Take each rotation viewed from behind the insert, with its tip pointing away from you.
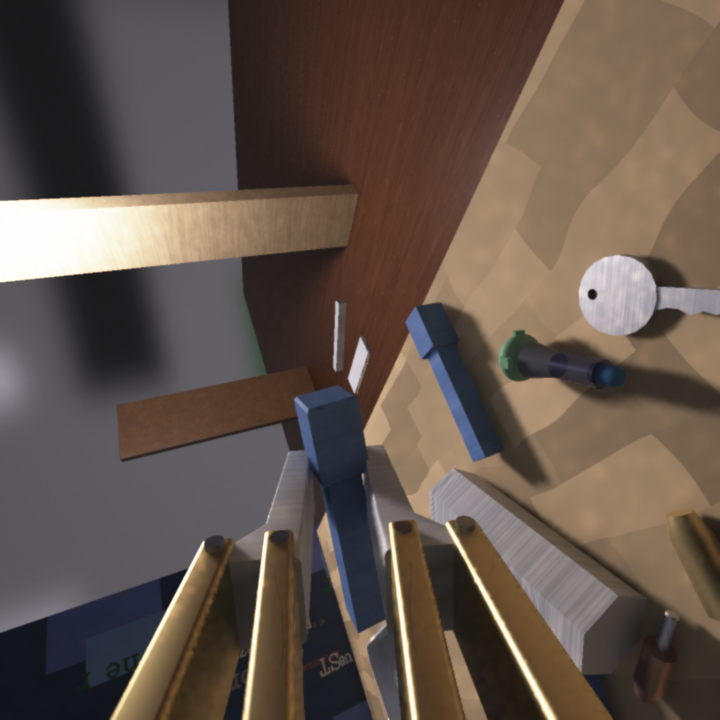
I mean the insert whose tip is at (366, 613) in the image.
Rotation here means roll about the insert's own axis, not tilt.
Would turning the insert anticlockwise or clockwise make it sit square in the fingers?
clockwise

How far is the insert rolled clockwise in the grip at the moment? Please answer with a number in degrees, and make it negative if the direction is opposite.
-18
